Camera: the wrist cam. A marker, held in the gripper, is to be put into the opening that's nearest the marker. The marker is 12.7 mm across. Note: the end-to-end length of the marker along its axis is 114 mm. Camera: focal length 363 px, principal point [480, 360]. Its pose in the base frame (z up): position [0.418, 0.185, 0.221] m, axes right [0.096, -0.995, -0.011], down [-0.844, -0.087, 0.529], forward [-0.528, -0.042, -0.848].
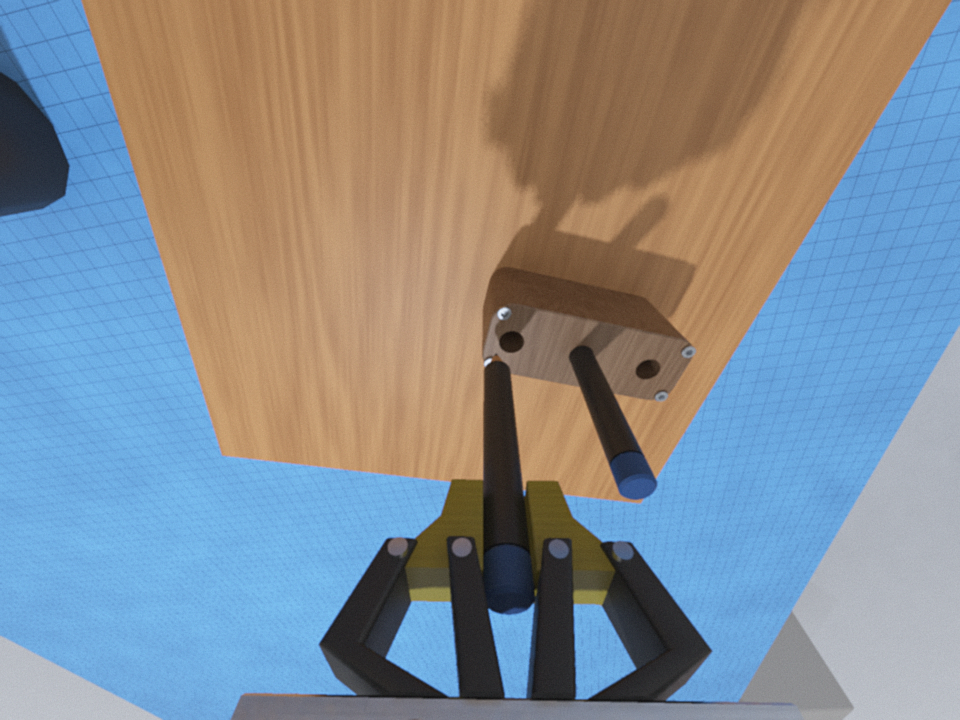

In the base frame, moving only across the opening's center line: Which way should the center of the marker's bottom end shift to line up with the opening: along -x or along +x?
+x
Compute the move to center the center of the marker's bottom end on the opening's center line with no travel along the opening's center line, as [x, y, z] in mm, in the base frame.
[3.7, -7.8, 0.0]
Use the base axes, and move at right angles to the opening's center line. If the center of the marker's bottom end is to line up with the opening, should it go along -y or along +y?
-y
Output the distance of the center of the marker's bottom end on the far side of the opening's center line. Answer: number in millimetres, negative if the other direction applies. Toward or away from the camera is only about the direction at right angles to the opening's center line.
2.0
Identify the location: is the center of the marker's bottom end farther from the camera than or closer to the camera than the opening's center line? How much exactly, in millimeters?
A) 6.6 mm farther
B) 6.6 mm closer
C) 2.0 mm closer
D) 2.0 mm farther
D
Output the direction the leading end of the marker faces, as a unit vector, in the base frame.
[0.00, 0.00, -1.00]
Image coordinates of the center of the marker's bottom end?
[496, 354]
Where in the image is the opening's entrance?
[511, 342]
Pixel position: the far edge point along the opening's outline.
[512, 353]
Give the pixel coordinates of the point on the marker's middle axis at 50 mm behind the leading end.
[499, 421]
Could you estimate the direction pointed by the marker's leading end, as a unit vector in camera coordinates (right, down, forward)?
[0.01, -0.53, 0.85]
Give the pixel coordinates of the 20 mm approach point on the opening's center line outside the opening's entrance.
[514, 363]
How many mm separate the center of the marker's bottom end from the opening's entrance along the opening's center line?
7.6 mm
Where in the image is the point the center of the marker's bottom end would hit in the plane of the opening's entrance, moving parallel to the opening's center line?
[495, 347]
